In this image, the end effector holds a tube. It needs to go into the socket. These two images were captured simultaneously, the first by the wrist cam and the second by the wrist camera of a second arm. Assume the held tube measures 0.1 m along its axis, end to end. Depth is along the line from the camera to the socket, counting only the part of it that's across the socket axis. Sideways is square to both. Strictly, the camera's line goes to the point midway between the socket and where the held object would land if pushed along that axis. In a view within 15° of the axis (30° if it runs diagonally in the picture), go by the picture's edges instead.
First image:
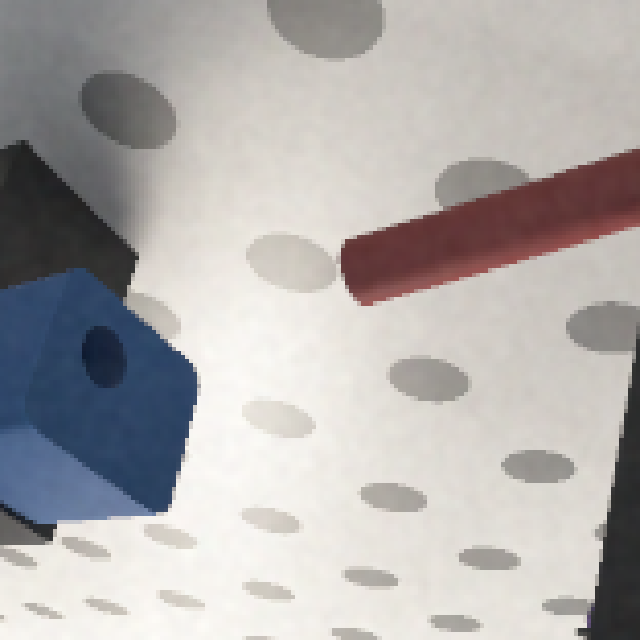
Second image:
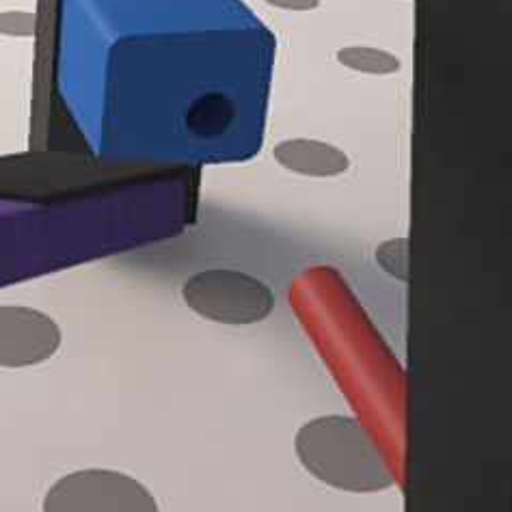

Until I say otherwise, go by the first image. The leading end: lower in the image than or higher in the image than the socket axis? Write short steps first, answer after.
Leading end at [358, 272], socket at [104, 357]
Gap along the axis ≈ 45.5 mm
Pushed straight in, it lands at [113, 331]
Its miss has a component of 23.4 px toward the top of the picture
Scale that way ≈ 6.86 px/mm
Offset = 23.4 / 6.86 = 3.4 mm
Final answer: higher

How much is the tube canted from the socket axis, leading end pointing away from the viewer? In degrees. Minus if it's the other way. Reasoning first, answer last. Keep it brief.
Leading end at [358, 272]
30 mm back along its center line: [570, 208]
If it were straight, that would be at [569, 218]
The difference has a component of 4.4 px away from the viewer
At about 2.91 px/mm, that's 4.4 / 2.91 = 1.5 mm
Its tail end leans asin(1.5 / 30) = 3° that way, so its leading end points toward the viewer
Final answer: -3

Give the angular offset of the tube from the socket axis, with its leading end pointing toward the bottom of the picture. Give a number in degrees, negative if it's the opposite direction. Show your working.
Leading end at [358, 272]
30 mm back along its center line: [570, 208]
If it were straight, that would be at [569, 218]
The difference has a component of 9.9 px toward the top of the picture
At about 8.49 px/mm, that's 9.9 / 8.49 = 1.2 mm
Its tail end leans asin(1.2 / 30) = 2° that way, so its leading end points toward the bottom of the picture
Final answer: +2

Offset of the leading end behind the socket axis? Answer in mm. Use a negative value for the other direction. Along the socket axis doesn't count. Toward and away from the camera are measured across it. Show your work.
The first image: leading end at [358, 272], socket at [104, 357]
The second image: leading end at [314, 289], socket at [210, 115]
Let g be the gap along the axis, d the offset away from the first image's camera, and s the offset downward in the first image
s ≈ -3.4 mm
In the first image it looks 34.2 mm out along the axis: 0.7 g + 0.71 d + 0.01 s = 34.2
In the second image it looks -3.1 mm across the axis (right is positive): -1.0 d - 0.07 s = -3.1
Solving: g = 45.5 mm, d = 3.3 mm
Final answer: +3.3
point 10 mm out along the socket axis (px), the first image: [151, 347]
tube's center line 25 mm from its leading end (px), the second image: [392, 412]
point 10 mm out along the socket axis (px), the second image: [230, 143]
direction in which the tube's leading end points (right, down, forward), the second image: [-0.25, -0.44, 0.86]
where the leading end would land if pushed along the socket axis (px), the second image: [206, 139]
